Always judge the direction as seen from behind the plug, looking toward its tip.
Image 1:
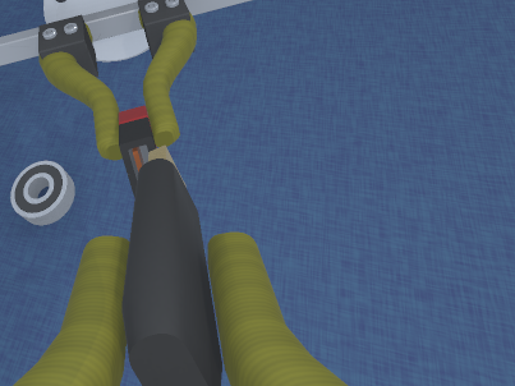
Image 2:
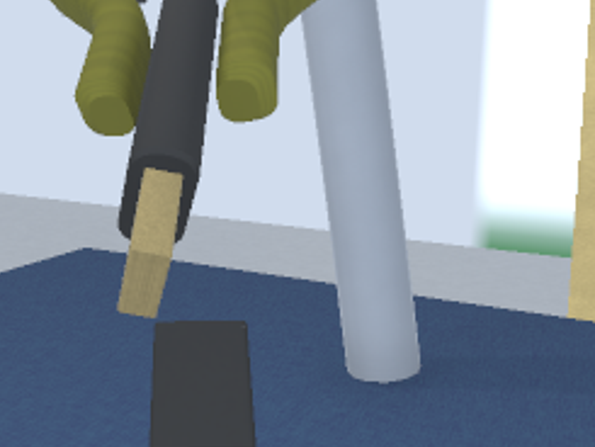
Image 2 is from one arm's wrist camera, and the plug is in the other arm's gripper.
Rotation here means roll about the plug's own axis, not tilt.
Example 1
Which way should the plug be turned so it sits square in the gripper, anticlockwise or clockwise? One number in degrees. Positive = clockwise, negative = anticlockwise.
23
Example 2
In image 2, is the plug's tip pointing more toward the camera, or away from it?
toward
